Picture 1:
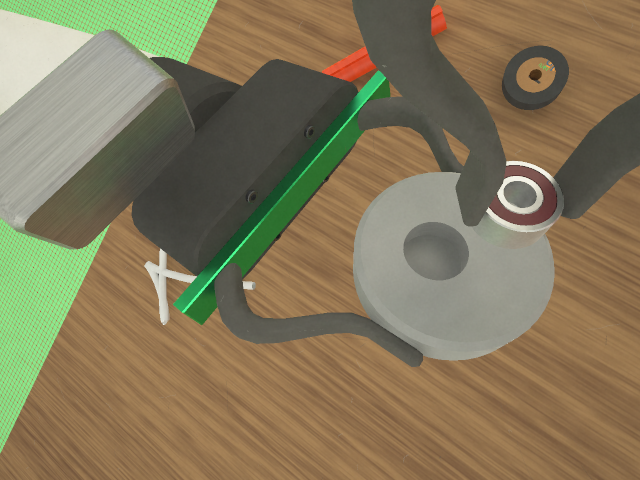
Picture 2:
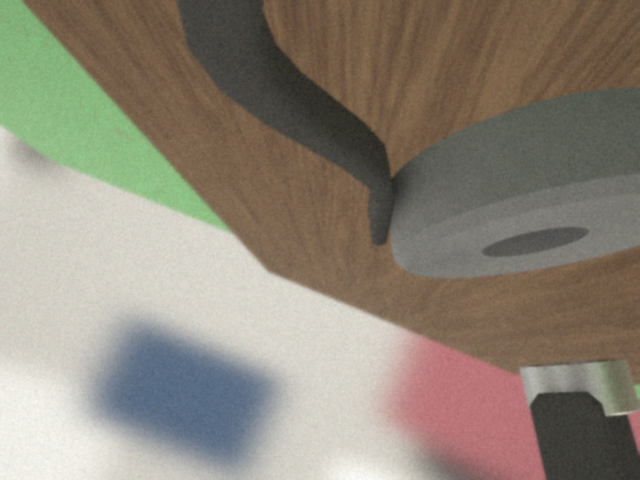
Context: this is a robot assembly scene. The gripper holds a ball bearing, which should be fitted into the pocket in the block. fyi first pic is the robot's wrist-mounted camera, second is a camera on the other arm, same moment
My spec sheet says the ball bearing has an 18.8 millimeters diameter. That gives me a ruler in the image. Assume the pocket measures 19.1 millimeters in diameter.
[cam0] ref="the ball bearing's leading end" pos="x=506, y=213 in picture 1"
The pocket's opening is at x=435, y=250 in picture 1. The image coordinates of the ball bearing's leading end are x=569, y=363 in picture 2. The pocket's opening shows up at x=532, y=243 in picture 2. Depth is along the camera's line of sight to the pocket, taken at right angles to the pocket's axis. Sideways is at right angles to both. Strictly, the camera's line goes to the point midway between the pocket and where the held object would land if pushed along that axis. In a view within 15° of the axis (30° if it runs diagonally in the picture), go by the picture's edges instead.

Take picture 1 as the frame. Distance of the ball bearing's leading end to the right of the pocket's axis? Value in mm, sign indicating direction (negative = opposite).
10.7

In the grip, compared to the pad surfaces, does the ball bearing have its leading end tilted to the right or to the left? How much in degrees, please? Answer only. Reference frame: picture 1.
0°
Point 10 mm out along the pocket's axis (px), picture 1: x=443, y=235
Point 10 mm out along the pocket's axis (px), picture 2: x=545, y=294
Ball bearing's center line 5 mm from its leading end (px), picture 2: x=576, y=389
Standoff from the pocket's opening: 23.0 mm
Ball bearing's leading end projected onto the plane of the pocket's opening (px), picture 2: x=540, y=254
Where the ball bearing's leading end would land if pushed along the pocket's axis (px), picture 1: x=478, y=252

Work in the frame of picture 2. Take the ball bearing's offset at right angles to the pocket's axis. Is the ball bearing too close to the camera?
No.

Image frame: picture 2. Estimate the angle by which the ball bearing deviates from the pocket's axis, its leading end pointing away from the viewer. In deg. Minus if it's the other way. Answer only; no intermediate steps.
1
